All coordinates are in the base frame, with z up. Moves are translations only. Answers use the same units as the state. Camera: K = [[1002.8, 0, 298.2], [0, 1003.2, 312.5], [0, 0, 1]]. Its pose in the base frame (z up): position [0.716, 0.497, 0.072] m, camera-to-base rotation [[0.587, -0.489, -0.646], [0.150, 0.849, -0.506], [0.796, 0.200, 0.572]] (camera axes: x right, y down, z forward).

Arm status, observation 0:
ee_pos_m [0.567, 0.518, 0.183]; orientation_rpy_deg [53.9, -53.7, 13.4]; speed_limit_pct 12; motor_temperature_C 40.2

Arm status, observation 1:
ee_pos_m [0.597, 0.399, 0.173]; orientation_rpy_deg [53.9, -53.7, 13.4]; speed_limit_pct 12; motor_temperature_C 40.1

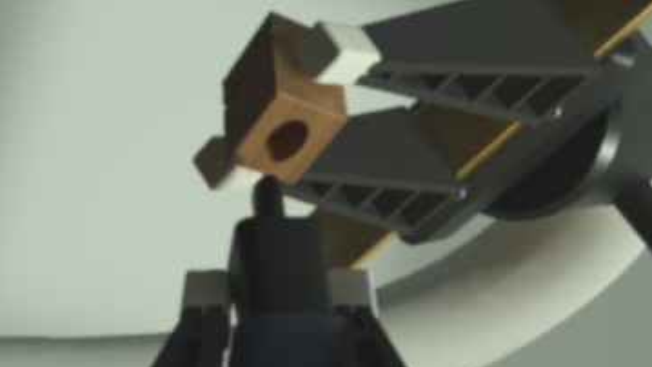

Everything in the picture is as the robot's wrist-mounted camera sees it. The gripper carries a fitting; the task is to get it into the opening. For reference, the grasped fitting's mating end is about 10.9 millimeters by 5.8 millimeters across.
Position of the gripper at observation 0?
[0.567, 0.518, 0.183]

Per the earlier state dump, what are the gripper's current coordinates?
[0.597, 0.399, 0.173]
